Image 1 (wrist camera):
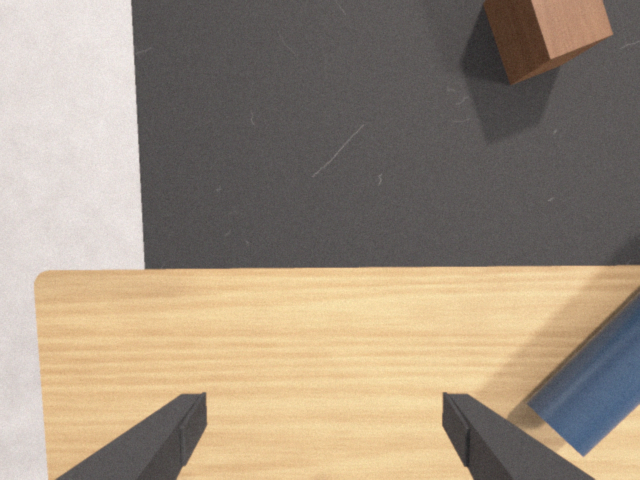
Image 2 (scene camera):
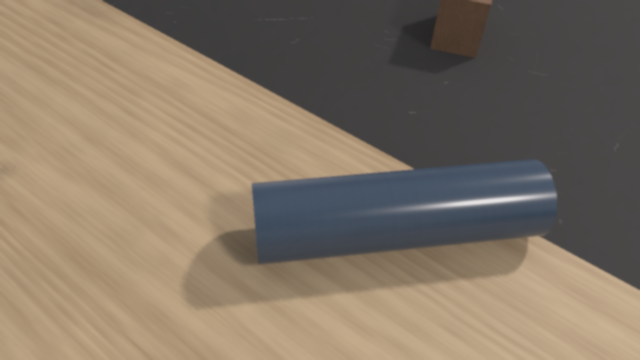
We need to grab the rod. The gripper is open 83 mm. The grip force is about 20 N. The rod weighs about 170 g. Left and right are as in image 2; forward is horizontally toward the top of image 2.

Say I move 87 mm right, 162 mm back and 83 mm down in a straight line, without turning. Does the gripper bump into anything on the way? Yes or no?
No
